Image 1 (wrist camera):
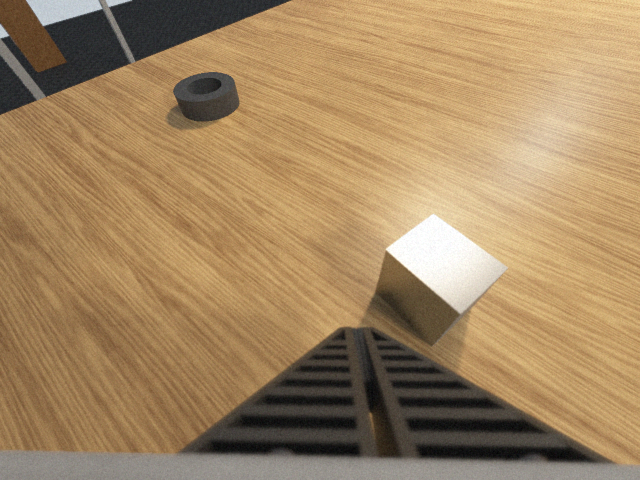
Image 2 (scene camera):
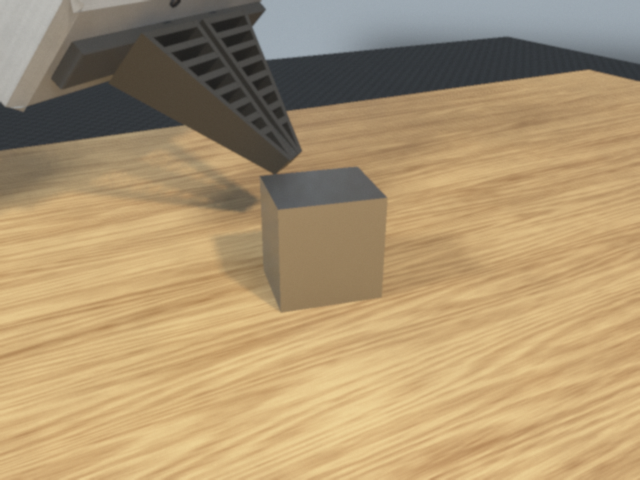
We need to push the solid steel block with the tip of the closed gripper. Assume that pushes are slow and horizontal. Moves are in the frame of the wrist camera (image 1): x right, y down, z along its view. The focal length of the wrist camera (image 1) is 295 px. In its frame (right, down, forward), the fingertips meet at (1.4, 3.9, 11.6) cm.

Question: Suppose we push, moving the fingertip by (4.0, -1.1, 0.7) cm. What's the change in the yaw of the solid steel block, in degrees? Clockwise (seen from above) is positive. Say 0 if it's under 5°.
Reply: -22

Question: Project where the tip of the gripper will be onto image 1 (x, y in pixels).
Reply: (449, 307)

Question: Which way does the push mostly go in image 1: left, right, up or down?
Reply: right

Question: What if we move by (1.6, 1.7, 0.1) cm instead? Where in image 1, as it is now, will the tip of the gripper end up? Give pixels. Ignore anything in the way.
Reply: (395, 380)

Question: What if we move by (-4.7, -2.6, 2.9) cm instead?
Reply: (253, 267)

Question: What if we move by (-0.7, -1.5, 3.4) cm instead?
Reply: (333, 287)
